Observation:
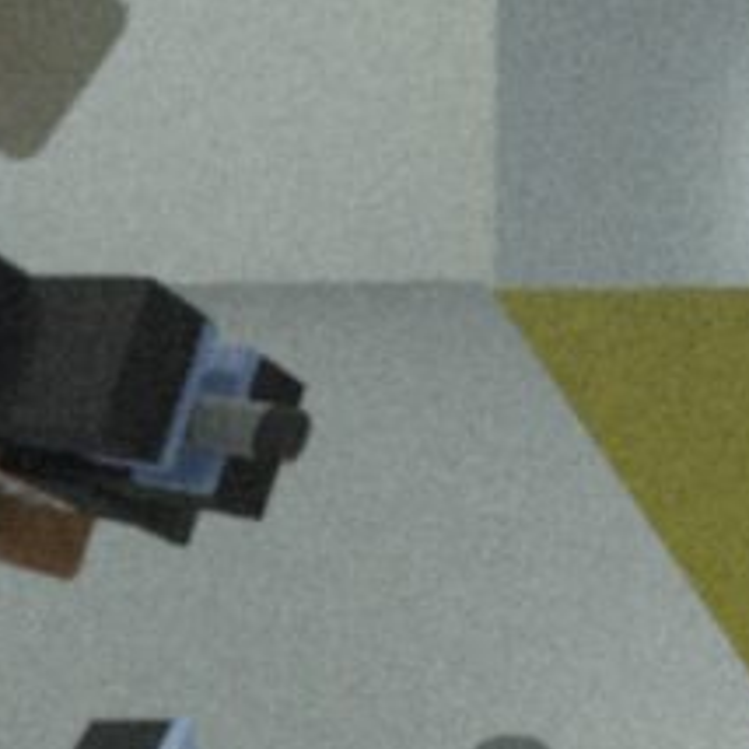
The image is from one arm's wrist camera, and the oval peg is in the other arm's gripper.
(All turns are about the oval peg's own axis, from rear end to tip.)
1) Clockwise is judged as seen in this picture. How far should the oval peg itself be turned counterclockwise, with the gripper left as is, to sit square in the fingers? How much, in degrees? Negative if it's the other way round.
7.7
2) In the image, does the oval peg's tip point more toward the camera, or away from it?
Toward
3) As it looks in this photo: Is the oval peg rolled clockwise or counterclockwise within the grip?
Clockwise
